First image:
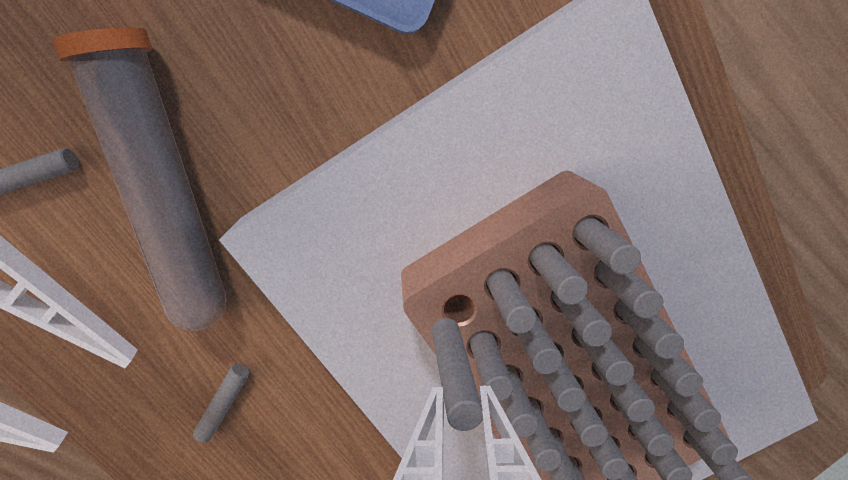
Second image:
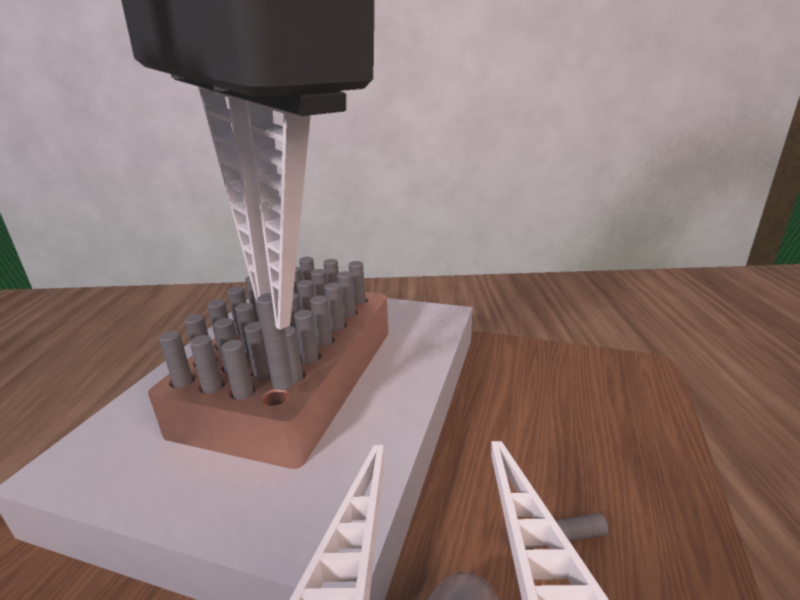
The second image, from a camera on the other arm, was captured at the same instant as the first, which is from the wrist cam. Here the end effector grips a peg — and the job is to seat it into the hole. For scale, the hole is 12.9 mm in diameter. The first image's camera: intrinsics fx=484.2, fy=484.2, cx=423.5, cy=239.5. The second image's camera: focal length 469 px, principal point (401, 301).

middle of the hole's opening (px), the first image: (459, 310)
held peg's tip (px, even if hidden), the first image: (445, 329)
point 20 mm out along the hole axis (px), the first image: (467, 334)
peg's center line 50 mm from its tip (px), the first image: (465, 414)
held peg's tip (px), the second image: (283, 384)
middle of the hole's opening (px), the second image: (275, 396)
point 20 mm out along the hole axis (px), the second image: (269, 366)
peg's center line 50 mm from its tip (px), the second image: (268, 300)
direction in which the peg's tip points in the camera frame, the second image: [0.03, 0.89, 0.45]
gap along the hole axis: 10.3 mm
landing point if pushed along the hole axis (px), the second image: (286, 400)
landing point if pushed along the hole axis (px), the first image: (442, 317)
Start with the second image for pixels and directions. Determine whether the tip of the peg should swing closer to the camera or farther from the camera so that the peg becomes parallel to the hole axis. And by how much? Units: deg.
0 degrees
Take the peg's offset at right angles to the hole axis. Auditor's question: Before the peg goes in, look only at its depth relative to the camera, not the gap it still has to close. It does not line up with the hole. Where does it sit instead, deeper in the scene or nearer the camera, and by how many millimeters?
Nearer the camera, 5.5 mm
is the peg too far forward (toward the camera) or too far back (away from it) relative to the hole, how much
too far forward, 5.5 mm
